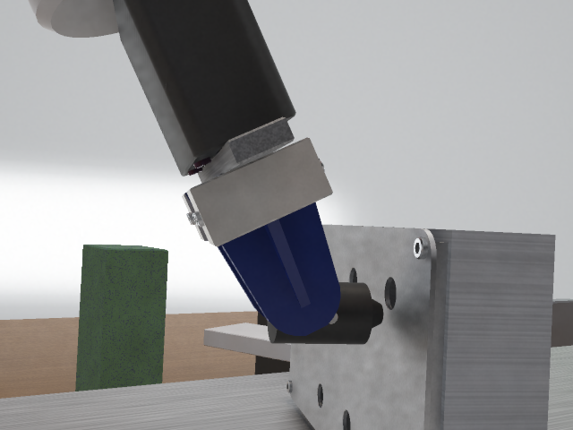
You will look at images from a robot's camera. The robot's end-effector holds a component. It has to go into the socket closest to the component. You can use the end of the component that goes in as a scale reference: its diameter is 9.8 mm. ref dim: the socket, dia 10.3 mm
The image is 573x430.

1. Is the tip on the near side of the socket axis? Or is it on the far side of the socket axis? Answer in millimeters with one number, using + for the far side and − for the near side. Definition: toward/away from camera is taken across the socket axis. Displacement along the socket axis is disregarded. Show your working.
Tip at (379, 313), socket at (390, 293)
Gap along the axis ≈ 2.2 mm
Pushed straight in, it lands at (386, 313)
Its miss has a component of 3.6 px to the far side
Scale that way ≈ 1.09 px/mm
Offset = 3.6 / 1.09 = 3.3 mm
Final answer: 3.3
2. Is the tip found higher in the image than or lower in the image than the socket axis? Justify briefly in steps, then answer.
Tip at (379, 313), socket at (390, 293)
Gap along the axis ≈ 2.2 mm
Pushed straight in, it lands at (386, 313)
Its miss has a component of 20.3 px toward the bottom of the picture
Scale that way ≈ 3.16 px/mm
Offset = 20.3 / 3.16 = 6.4 mm
Final answer: lower
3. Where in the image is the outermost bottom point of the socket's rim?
(390, 310)
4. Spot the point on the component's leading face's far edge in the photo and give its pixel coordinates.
(376, 313)
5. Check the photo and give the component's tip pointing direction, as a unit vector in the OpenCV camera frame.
[0.98, 0.05, 0.19]
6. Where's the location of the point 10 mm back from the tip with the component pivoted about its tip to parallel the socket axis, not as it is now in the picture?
(349, 313)
